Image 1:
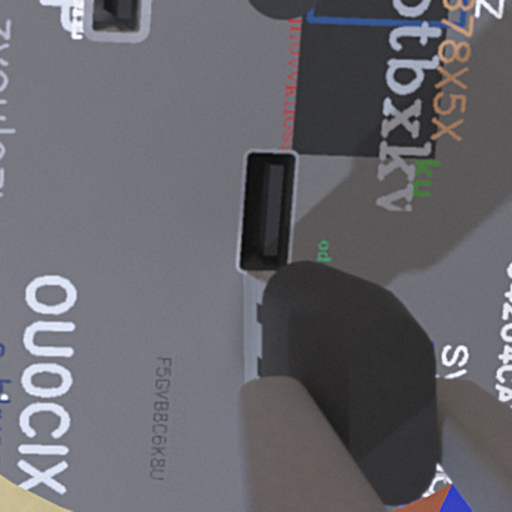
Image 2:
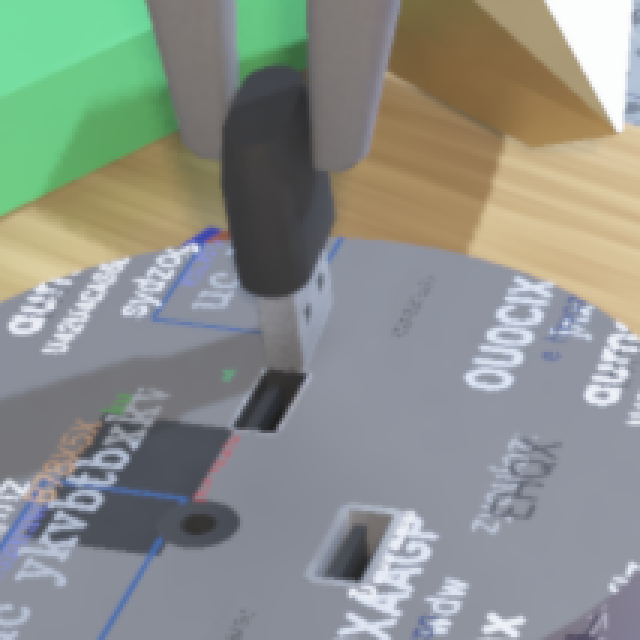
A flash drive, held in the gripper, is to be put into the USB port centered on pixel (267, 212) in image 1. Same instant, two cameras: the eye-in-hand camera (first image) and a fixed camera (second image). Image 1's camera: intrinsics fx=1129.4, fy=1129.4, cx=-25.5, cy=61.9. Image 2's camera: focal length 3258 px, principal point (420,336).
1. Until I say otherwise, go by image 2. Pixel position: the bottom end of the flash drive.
(301,334)

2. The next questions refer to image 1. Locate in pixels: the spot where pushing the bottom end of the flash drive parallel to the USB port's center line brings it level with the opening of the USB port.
(261,325)

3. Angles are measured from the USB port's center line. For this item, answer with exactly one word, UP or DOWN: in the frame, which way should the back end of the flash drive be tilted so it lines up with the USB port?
DOWN

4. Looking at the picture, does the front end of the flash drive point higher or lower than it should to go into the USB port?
lower

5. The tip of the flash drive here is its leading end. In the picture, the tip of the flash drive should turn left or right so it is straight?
right

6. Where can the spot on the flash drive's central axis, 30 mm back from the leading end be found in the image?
(383,404)

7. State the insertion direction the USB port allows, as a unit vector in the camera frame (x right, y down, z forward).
[-0.02, -0.13, 0.99]

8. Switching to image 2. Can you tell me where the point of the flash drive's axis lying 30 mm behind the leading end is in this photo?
(266,118)

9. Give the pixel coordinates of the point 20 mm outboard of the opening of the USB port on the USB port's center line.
(260,240)

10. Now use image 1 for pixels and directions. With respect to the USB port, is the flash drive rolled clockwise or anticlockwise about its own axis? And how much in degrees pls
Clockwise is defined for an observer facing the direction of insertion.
anticlockwise, 2°

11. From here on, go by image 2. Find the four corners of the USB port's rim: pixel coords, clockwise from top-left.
(266,368), (310,373), (275,434), (230,428)

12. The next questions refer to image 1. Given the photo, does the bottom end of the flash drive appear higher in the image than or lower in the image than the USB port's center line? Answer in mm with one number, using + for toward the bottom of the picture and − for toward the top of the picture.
12.1

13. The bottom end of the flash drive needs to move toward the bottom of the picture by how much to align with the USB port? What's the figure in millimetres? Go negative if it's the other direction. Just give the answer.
-12.1

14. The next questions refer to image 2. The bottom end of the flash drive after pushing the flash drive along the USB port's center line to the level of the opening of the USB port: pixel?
(301,343)

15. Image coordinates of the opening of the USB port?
(271,400)

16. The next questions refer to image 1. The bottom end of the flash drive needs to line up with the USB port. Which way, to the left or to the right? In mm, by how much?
right, 0.2 mm

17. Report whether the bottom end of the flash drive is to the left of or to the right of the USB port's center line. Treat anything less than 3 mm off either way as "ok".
ok

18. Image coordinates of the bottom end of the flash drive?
(265,329)

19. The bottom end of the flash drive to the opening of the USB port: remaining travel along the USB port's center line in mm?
1.2 mm

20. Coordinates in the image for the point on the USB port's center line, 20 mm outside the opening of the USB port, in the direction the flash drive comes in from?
(331,273)

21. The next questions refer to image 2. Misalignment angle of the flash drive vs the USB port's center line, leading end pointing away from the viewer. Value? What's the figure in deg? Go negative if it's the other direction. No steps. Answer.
9

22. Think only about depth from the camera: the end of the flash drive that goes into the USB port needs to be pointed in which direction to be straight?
Toward the camera

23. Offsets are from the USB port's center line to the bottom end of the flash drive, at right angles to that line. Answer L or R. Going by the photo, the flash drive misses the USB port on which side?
R
